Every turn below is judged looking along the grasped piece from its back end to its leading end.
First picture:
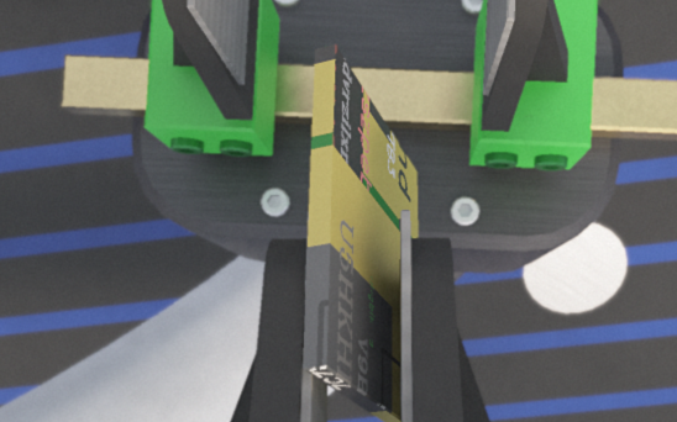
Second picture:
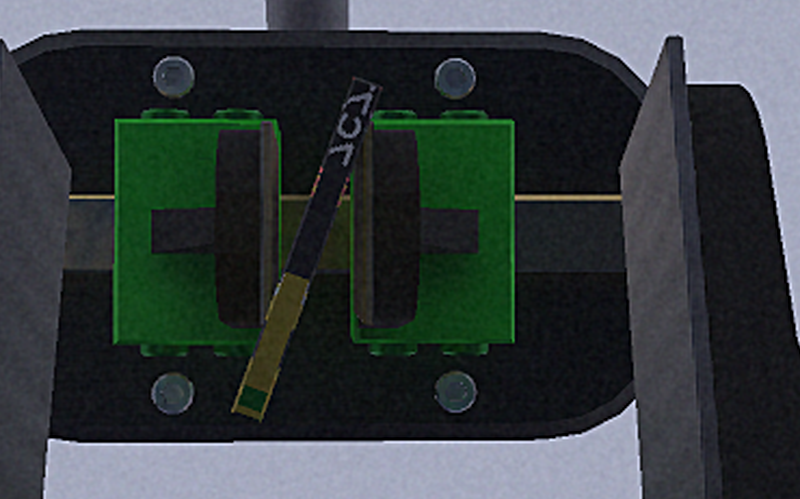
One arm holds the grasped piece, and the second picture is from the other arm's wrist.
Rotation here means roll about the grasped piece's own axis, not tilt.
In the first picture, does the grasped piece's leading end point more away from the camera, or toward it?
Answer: away

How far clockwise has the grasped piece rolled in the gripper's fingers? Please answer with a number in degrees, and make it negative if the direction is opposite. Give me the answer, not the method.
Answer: -20
